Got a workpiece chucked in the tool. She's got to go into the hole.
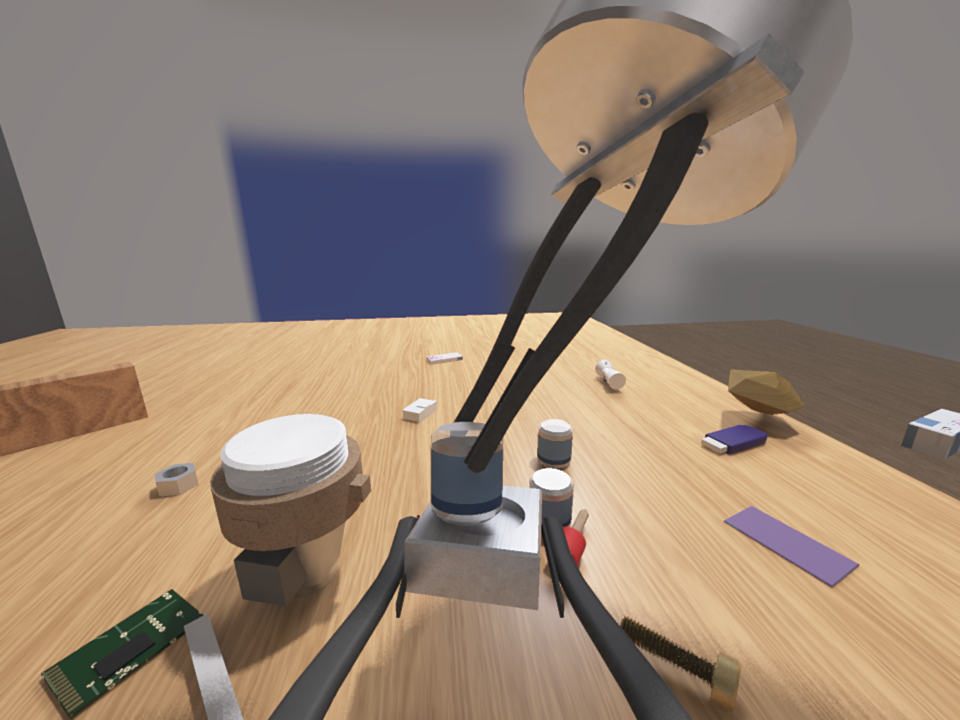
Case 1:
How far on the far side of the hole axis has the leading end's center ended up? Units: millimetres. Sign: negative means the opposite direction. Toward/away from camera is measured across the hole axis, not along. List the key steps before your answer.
Leading end at (466, 510), hole at (484, 512)
Gap along the axis ≈ 1.2 mm
Pushed straight in, it lands at (466, 514)
Its miss has a component of 2.2 px nearer to the camera
Scale that way ≈ 1.57 px/mm
Offset = 2.2 / 1.57 = 1.4 mm
=> -1.4
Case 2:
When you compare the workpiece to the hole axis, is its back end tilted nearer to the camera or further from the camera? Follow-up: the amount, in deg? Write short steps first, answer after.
If it were straight, the workpiece would be seen about 62° from end-on
It's seen about 65° from end-on
Its back end leans 65 - 62 = 3° further from the camera, so its leading end points nearer to the camera
=> 3° further
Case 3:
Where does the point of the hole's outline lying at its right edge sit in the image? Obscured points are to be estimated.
(525, 513)
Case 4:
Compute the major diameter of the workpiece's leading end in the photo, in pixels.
59
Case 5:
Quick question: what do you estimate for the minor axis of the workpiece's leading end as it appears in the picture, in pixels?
27
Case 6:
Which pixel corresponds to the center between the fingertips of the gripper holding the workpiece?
(462, 451)
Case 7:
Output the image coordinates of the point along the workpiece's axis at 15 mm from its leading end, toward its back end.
(466, 464)
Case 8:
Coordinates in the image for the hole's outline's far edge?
(483, 493)
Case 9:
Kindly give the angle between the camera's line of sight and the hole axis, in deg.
62
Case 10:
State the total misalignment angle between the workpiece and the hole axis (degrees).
2
